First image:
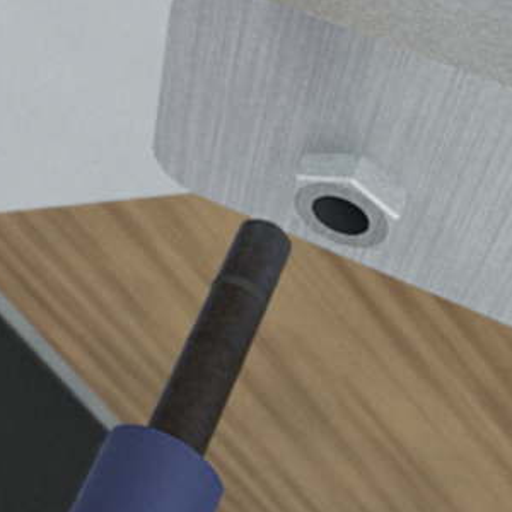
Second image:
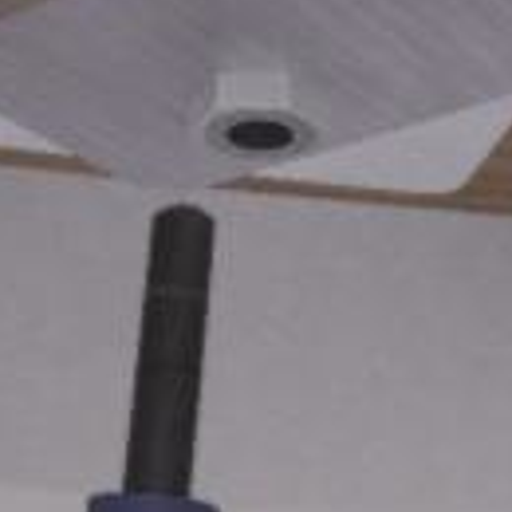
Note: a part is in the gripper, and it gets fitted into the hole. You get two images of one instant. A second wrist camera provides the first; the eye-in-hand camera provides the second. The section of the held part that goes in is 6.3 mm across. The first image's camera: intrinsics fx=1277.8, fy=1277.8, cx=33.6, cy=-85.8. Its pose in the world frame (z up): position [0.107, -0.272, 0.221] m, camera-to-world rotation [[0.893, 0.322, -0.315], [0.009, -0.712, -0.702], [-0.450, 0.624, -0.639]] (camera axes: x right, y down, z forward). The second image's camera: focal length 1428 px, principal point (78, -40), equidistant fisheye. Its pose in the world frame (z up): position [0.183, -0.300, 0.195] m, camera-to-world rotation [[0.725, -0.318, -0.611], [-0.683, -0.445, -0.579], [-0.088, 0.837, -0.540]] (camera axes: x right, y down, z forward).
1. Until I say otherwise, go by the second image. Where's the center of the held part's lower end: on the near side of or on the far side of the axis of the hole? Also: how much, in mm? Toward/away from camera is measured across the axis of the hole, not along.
far side, 2 mm
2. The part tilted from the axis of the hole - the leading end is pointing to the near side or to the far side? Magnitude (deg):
far side, 1°
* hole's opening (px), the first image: (340, 215)
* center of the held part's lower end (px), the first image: (267, 232)
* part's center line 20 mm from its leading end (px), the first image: (202, 379)
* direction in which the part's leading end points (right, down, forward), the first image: [0.46, -0.59, 0.66]
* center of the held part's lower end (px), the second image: (184, 213)
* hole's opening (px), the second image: (259, 135)
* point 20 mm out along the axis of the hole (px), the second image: (252, 323)
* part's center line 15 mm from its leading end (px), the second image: (170, 355)
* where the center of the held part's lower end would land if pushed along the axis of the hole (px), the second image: (189, 139)
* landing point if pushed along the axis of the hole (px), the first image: (291, 178)
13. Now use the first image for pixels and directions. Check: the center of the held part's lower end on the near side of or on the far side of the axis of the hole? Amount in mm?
near side, 3 mm
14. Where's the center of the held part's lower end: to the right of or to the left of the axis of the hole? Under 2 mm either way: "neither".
left
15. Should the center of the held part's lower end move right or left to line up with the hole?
right
